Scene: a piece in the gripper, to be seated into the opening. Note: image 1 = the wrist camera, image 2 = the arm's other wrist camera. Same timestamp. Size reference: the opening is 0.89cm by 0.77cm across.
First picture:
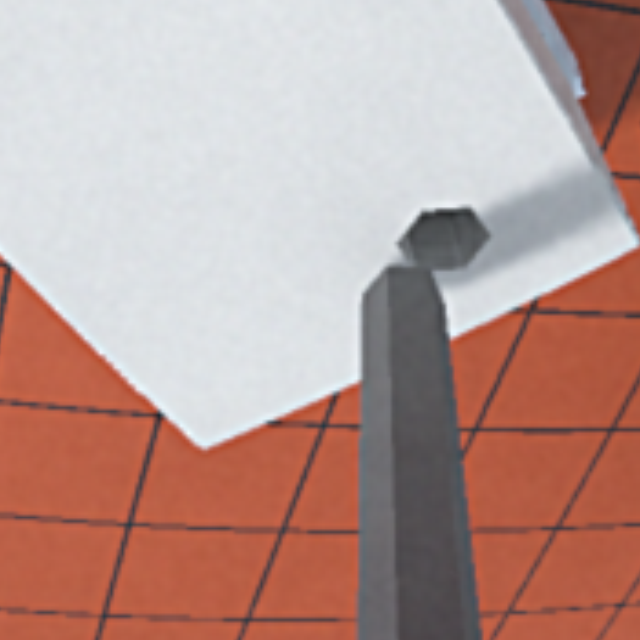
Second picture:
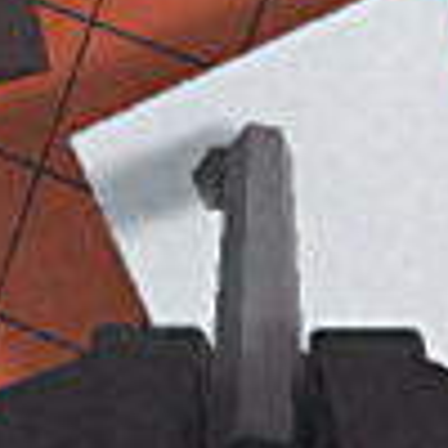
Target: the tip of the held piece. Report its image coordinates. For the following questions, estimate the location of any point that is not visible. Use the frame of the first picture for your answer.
(403, 296)
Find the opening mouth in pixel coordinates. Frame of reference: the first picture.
(443, 240)
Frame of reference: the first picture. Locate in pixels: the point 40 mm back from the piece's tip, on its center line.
(417, 583)
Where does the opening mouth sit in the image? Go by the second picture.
(226, 179)
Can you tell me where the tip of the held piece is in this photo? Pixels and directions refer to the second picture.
(260, 150)
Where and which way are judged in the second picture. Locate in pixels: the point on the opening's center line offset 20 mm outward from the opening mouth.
(199, 179)
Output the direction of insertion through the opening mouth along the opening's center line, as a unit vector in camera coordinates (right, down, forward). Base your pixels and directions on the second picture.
[0.13, 0.07, 0.99]
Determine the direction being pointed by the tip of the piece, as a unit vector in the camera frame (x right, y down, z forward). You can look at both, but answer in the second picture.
[0.01, -0.23, 0.97]
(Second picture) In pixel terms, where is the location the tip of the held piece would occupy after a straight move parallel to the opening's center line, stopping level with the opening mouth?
(263, 151)
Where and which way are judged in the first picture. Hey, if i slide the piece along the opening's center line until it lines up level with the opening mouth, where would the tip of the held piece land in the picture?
(398, 273)
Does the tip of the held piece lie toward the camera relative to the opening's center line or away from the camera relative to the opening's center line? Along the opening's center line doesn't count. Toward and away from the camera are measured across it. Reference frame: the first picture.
Away
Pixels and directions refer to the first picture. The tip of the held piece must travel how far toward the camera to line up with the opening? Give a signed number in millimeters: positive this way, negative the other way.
2.7
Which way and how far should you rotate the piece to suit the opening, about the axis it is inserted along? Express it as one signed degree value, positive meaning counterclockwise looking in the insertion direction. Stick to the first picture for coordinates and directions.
+7°
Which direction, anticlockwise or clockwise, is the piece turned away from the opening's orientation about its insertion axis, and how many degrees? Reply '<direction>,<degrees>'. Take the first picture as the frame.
clockwise,7
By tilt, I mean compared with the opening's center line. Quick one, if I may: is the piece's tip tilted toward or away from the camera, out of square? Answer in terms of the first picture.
Away
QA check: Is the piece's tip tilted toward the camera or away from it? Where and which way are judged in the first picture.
The tip is tilted 18° away from the camera.
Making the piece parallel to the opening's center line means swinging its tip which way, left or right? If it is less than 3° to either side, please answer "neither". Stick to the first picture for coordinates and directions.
Left
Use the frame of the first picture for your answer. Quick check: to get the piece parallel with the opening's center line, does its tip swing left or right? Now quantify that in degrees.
Left, 4°
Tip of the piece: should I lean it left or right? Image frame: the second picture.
Right.
